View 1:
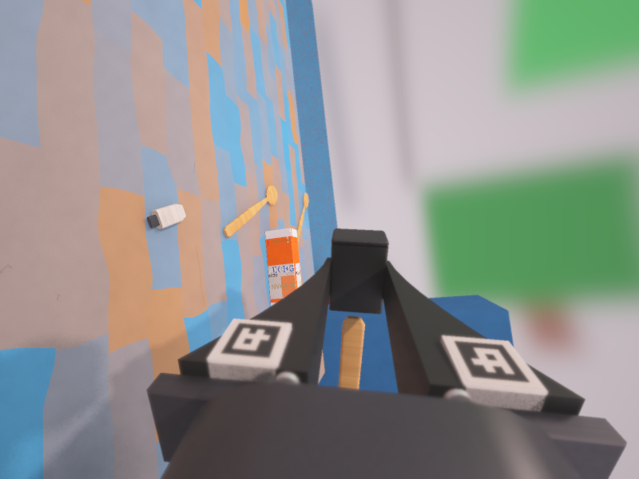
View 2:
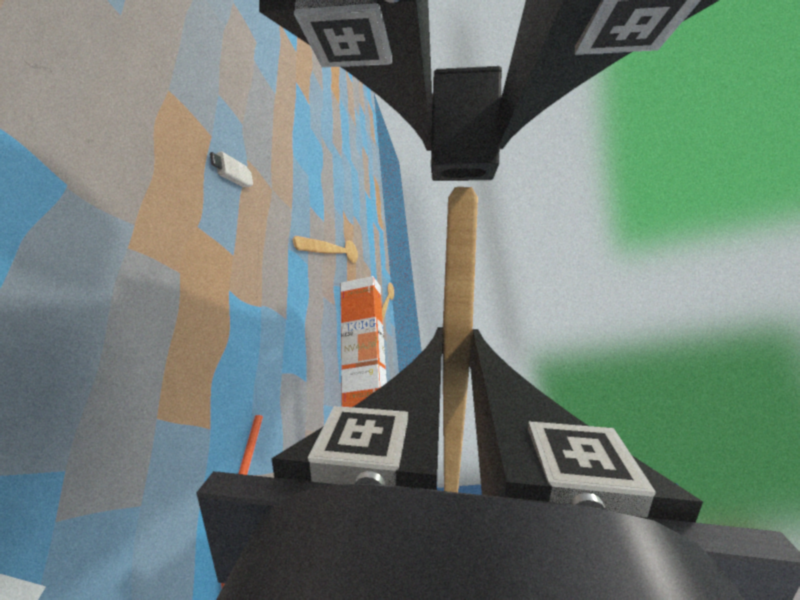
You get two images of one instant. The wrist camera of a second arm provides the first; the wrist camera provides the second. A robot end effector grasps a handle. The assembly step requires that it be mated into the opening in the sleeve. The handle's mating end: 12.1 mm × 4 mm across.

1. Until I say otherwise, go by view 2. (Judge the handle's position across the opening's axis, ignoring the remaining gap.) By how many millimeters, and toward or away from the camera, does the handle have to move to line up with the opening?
2.9 mm away from the camera.

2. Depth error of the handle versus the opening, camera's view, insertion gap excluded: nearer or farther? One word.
nearer

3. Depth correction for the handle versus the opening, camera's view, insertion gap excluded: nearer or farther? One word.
farther
